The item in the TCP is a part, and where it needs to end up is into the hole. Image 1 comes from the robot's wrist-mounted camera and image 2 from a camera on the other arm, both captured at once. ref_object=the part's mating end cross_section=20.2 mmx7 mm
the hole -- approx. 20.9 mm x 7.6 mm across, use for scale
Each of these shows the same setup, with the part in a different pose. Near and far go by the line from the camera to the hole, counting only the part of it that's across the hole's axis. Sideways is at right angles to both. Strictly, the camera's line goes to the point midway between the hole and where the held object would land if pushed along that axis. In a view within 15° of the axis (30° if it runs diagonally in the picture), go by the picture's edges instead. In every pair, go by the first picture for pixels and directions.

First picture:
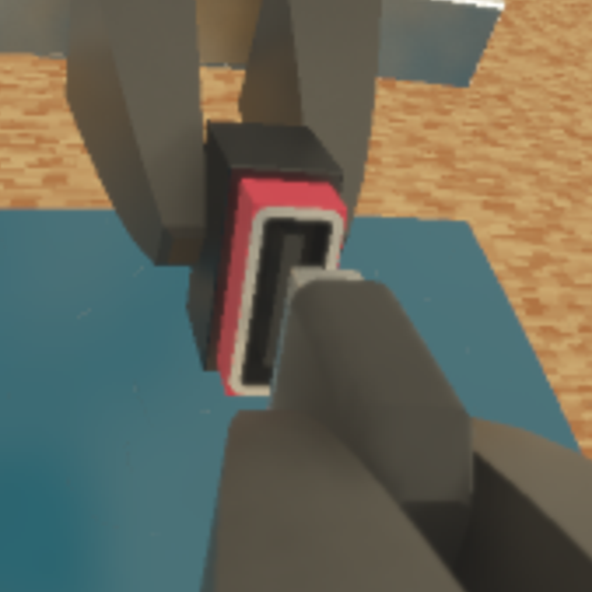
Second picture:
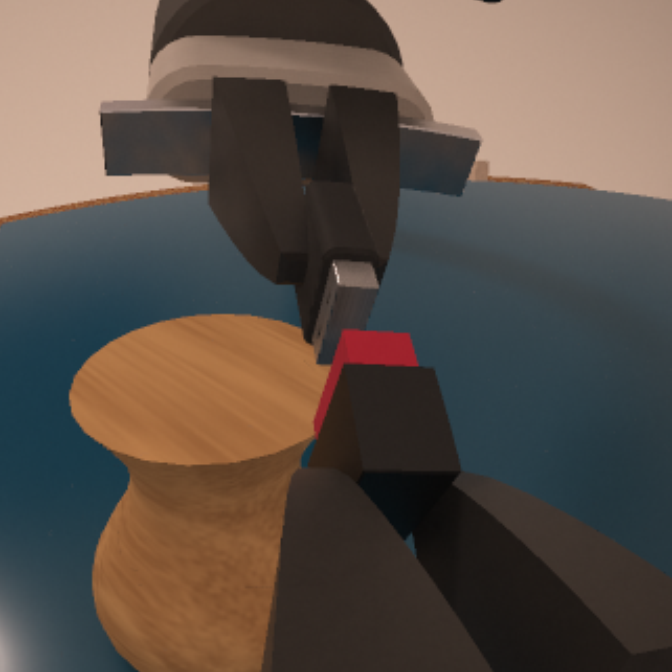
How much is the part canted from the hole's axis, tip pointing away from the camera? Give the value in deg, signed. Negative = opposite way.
0

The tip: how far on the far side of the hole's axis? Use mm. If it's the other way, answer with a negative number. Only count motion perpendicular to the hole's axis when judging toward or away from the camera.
0

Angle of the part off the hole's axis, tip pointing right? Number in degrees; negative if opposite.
0

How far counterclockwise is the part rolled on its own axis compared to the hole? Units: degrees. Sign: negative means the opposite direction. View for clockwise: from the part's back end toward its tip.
0
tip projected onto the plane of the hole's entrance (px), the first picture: (285, 306)

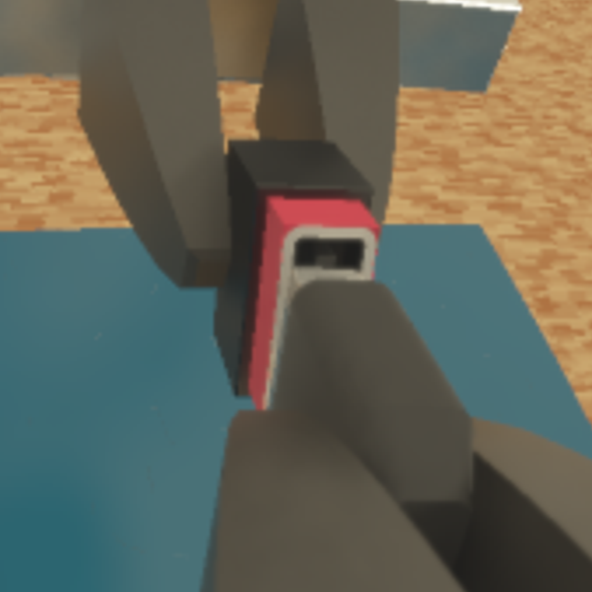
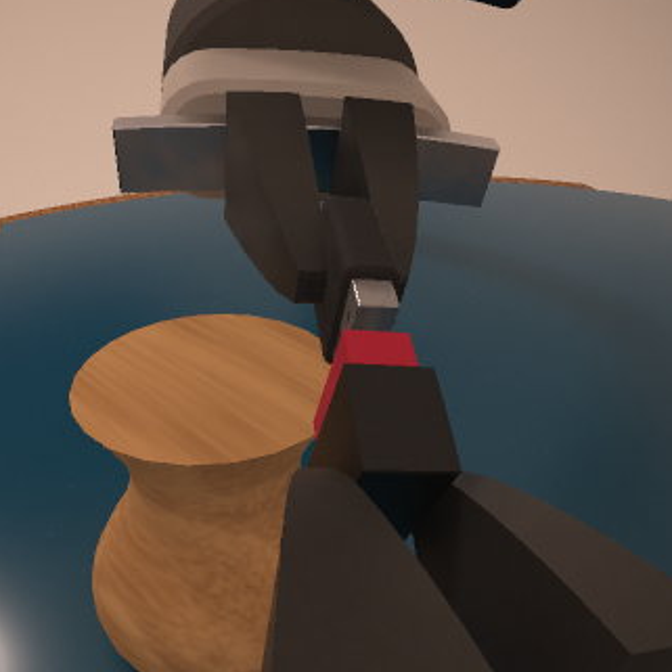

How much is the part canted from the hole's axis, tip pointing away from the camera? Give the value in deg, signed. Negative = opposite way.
-1

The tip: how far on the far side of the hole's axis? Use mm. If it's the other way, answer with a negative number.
-2

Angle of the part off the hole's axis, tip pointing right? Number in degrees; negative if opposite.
1

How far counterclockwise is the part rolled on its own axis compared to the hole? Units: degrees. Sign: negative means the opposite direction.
-2
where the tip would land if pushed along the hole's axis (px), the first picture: (293, 327)

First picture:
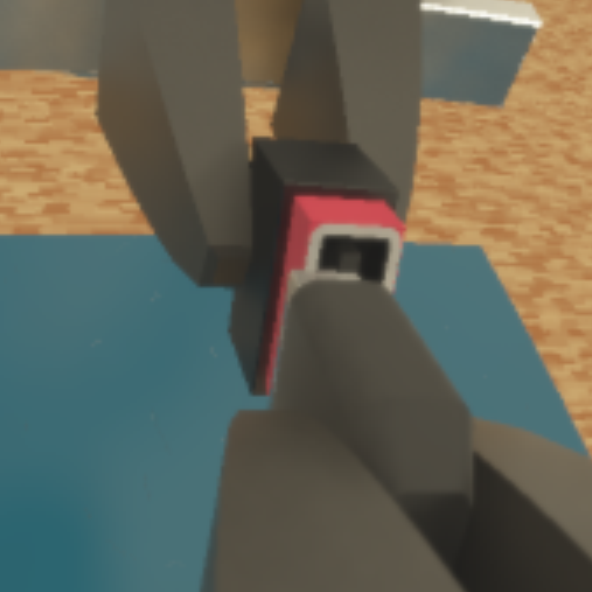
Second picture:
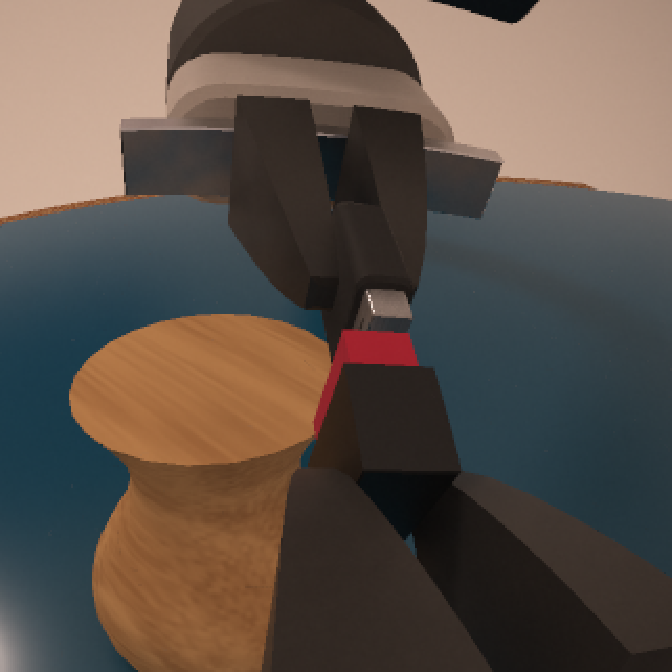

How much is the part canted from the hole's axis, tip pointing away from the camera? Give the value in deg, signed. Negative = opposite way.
0

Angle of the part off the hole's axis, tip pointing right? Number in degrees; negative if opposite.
0

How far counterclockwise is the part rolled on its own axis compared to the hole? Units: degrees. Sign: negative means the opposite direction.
0
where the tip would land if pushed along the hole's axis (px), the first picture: (294, 334)

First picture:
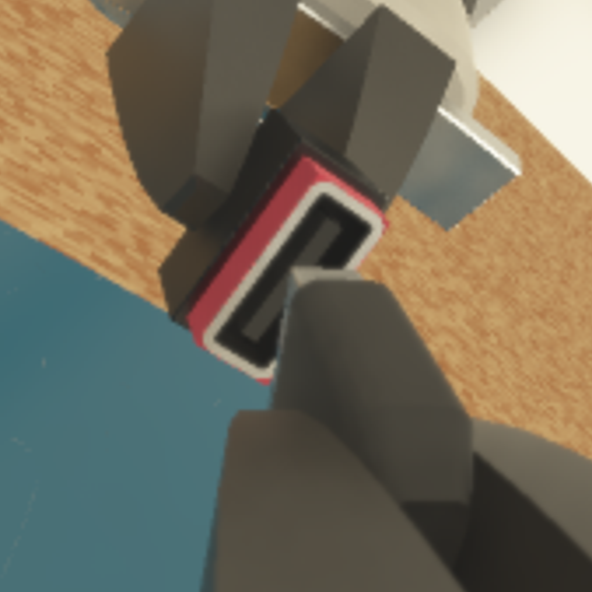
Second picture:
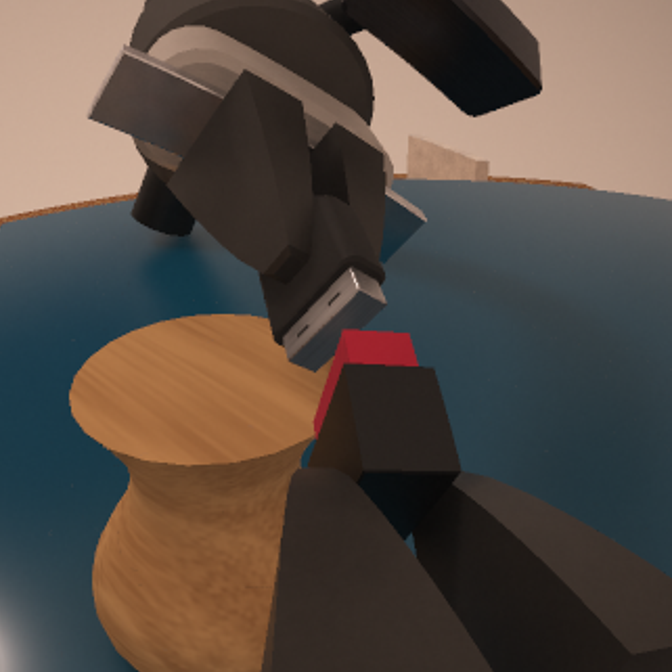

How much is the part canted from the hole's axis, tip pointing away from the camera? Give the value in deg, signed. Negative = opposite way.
-4

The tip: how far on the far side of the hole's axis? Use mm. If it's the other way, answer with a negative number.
2

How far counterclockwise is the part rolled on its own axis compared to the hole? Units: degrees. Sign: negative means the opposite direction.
29
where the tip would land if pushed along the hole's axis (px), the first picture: (283, 308)
